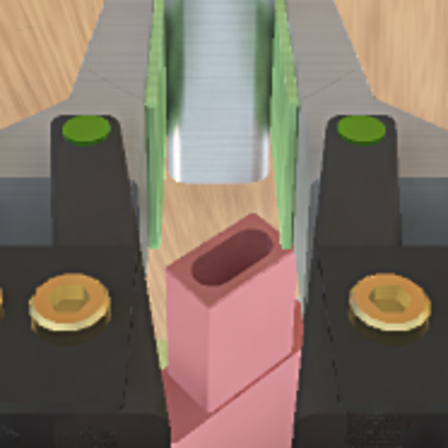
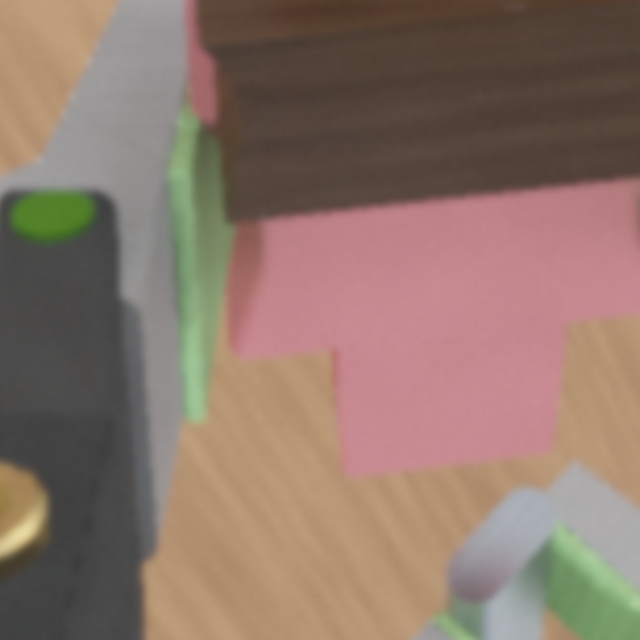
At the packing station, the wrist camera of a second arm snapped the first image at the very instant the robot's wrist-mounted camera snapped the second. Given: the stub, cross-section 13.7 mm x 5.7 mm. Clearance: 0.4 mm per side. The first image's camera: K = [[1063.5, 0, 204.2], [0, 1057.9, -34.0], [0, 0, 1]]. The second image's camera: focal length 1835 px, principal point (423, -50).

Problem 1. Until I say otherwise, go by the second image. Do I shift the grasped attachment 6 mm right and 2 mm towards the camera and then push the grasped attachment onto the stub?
No. Turn the grasped attachment 40.6° counterclockwise, as seen from its rear end. Then make that move, and push it straight on.

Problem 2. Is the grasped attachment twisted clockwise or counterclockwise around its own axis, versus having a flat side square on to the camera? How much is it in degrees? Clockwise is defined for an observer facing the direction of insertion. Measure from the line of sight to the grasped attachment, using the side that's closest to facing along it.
8.6° counterclockwise

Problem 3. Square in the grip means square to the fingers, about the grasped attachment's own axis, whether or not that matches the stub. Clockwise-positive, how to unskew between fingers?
+7.6°

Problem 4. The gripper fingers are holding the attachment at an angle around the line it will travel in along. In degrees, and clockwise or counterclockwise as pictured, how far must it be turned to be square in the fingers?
7.6 degrees, clockwise

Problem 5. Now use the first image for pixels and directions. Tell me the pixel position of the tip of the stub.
(218, 168)

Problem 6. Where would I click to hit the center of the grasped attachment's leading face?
(232, 256)

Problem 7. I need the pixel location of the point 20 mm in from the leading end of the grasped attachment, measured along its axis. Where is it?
(230, 344)

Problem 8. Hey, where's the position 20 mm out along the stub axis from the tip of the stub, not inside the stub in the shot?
(217, 272)

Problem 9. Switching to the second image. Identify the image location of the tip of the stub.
(502, 544)

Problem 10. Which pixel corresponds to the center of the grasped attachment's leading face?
(441, 411)

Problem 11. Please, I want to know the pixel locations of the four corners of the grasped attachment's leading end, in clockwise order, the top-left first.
(331, 370), (534, 346), (554, 454), (343, 480)

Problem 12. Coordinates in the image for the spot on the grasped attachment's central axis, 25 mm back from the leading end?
(443, 262)

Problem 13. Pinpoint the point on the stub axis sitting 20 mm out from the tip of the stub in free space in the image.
(510, 452)

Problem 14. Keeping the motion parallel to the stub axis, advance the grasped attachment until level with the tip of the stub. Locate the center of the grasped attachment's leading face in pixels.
(439, 521)

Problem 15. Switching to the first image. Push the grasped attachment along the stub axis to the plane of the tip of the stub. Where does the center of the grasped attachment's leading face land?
(234, 139)
